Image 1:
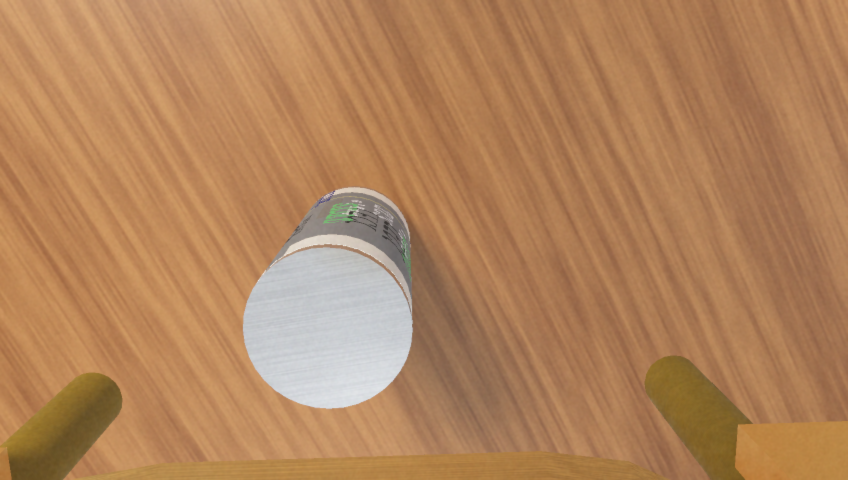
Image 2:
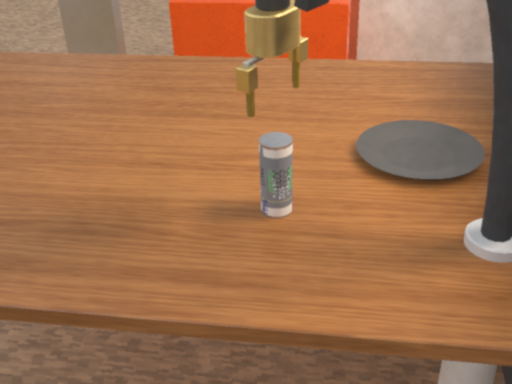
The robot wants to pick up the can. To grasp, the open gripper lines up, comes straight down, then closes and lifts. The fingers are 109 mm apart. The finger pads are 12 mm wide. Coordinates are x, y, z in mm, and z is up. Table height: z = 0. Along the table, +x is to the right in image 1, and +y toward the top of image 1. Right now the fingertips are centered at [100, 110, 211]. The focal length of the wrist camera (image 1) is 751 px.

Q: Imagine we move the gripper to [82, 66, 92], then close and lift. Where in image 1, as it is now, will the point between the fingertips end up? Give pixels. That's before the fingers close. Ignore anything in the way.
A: [348, 370]

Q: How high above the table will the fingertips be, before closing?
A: 92 mm

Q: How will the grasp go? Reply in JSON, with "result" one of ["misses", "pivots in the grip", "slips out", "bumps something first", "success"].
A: {"result": "slips out"}

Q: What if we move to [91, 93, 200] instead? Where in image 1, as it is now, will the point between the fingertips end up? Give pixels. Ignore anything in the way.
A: [350, 439]

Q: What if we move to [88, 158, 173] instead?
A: [339, 146]

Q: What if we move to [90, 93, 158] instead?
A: [358, 371]

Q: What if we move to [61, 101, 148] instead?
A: [261, 334]

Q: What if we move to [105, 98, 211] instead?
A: [409, 440]

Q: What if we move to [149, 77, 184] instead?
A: [583, 465]

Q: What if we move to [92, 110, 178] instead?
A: [360, 335]
